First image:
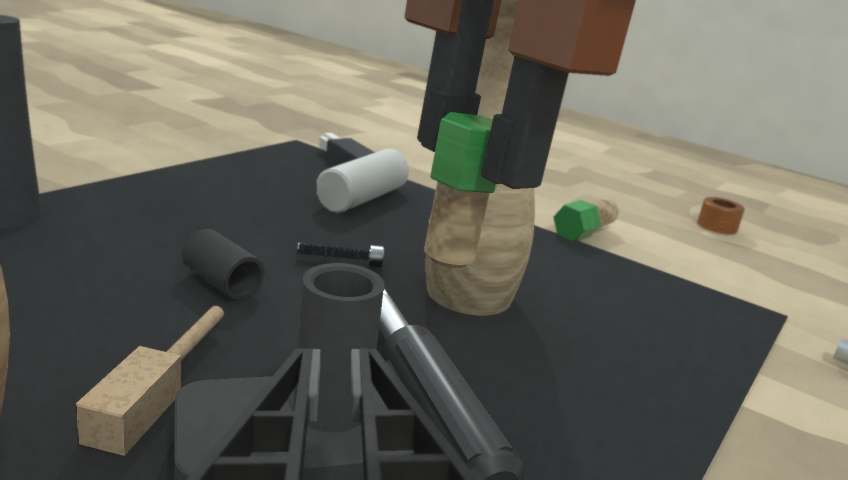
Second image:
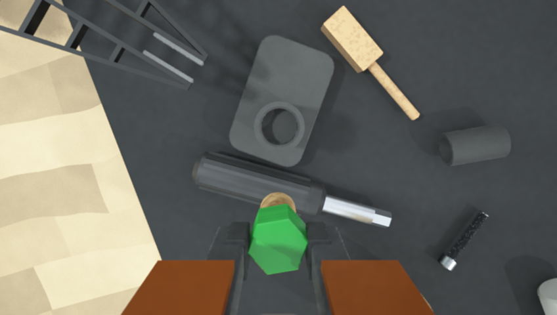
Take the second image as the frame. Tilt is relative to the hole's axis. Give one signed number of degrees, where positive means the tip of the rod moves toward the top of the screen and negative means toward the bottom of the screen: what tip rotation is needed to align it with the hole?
-3.1

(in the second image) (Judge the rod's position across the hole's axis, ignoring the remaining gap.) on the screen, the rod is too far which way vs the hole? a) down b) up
a

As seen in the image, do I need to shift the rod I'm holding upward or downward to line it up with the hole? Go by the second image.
upward

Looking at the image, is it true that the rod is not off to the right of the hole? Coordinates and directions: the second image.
Yes

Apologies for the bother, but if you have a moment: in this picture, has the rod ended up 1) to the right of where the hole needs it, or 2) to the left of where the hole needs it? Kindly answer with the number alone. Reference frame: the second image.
2

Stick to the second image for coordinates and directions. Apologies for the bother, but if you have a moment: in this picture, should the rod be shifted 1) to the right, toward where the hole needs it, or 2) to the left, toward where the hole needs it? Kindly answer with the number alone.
1
